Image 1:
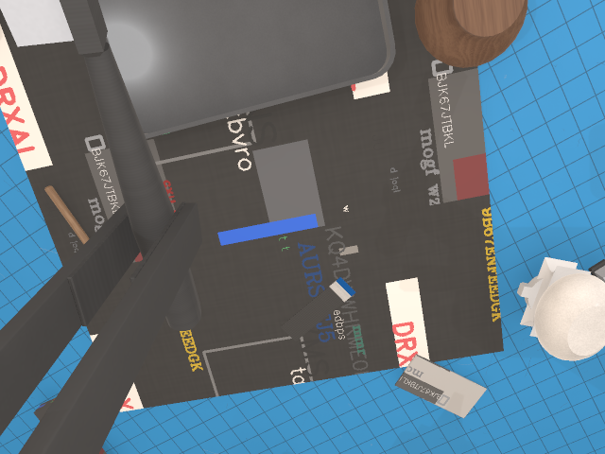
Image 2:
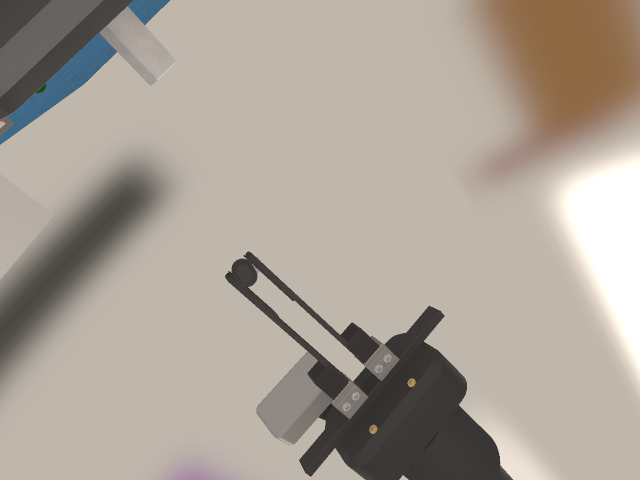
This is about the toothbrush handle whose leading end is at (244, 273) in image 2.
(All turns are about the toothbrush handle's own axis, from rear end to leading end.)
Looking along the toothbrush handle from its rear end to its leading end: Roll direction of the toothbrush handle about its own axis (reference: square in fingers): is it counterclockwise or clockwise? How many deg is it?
Counterclockwise, 16.4 degrees
